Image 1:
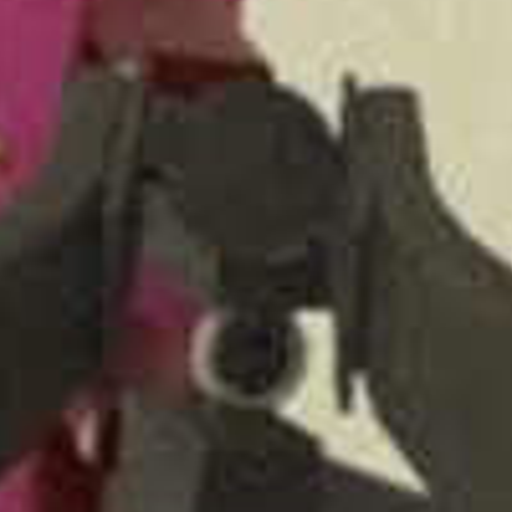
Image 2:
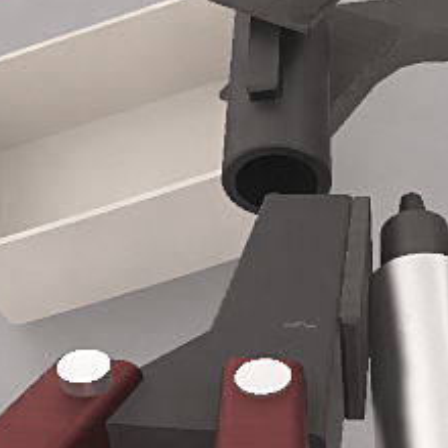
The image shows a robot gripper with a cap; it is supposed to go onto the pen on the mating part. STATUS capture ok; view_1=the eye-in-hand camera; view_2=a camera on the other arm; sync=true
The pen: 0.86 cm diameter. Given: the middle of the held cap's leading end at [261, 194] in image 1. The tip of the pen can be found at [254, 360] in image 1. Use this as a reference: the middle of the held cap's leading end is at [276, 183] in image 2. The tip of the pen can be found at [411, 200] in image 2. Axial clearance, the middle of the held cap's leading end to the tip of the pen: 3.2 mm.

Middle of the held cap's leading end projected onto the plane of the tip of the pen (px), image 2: [276, 203]
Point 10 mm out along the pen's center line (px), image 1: [255, 366]
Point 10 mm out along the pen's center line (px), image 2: [404, 141]

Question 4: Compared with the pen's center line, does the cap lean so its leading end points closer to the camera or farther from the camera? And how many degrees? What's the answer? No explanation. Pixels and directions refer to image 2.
2° farther

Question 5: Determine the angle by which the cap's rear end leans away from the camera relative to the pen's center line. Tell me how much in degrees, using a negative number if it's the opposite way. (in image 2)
-2
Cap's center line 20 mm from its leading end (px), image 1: [256, 181]
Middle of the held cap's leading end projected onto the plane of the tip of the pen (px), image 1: [260, 196]
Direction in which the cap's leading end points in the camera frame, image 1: [-0.02, 0.16, 0.99]
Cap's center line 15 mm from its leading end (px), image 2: [278, 96]

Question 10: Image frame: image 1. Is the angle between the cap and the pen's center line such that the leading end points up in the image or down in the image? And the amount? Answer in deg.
0°
